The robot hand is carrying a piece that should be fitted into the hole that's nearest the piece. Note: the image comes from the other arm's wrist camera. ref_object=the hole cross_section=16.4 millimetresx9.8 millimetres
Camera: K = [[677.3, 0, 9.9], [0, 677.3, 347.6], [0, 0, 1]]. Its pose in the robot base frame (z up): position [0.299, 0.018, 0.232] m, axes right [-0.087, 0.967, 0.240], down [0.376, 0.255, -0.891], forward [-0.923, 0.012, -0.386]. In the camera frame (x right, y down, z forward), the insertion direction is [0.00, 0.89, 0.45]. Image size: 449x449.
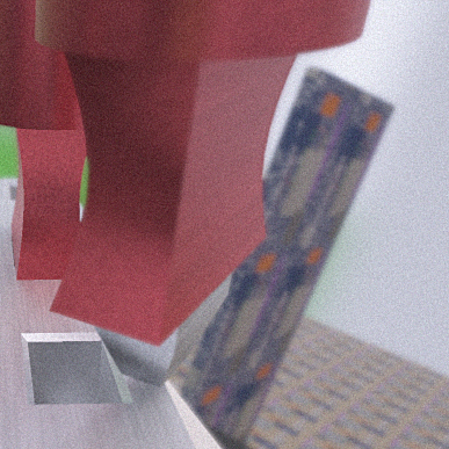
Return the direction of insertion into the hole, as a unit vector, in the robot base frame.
[-0.08, 0.24, -0.97]

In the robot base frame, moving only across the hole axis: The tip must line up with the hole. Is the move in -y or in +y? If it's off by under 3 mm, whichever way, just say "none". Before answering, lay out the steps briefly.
Move right ≈ -9.8 mm, along [0.08, 0.97, 0.23]
Move away from the camera ≈ 0.9 mm, along [-0.99, 0.06, 0.09]
y: -9.8 × 0.97 + 0.9 × 0.06 = -9.5 mm
Answer: -y

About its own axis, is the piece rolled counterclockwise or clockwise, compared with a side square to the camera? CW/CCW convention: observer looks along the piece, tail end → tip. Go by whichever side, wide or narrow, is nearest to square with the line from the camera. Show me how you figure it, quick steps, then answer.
Across its tip, its midline runs from [137, 358] to [175, 371]
Square to the camera, that would run from [135, 361] to [177, 367]
So it's rolled about 20° clockwise
Answer: clockwise

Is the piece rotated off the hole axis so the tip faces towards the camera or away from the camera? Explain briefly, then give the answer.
If it were straight, the piece would be seen about 63° from end-on
It's seen about 58° from end-on
Its tail end leans 63 - 58 = 5° towards the camera, so its tip points away from the camera
Answer: away

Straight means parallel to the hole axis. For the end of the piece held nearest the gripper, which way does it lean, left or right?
right

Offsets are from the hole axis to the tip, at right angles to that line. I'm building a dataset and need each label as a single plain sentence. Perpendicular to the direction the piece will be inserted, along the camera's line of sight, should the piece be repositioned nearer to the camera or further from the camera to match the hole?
It should be repositioned further from the camera.

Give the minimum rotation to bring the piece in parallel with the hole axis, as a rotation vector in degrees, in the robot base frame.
[1, -5, -1]

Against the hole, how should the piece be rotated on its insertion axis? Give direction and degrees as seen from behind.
Anticlockwise 36°

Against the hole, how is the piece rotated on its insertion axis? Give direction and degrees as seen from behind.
Clockwise 36°
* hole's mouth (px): [71, 364]
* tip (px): [156, 364]
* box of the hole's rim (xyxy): [27, 334, 124, 400]
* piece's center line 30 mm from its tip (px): [195, 94]
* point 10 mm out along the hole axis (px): [74, 287]
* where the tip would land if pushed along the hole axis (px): [155, 374]
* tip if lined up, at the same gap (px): [72, 354]
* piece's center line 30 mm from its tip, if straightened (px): [184, 89]
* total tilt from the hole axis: 5°
